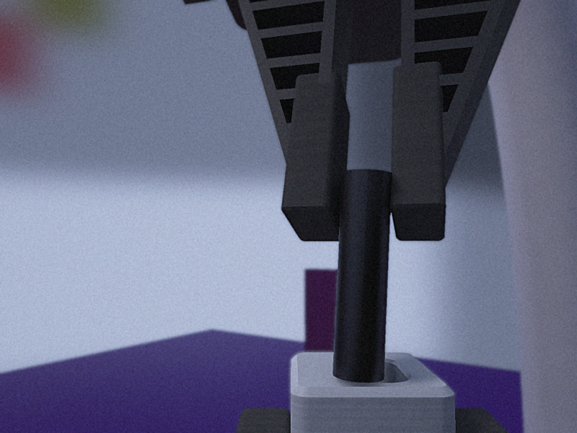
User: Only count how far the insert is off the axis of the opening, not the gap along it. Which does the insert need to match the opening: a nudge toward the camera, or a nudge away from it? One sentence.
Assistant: It needs a nudge away from the camera.

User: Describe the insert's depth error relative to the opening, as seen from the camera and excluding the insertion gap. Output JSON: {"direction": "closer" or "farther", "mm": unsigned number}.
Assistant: {"direction": "closer", "mm": 3.5}

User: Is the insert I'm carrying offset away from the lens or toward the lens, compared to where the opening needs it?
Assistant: It's offset toward the lens.

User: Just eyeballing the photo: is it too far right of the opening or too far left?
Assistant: It's too far left.

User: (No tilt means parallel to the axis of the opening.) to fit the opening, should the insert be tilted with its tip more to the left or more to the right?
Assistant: right

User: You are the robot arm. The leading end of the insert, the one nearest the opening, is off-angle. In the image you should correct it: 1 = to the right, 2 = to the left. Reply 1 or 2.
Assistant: 1
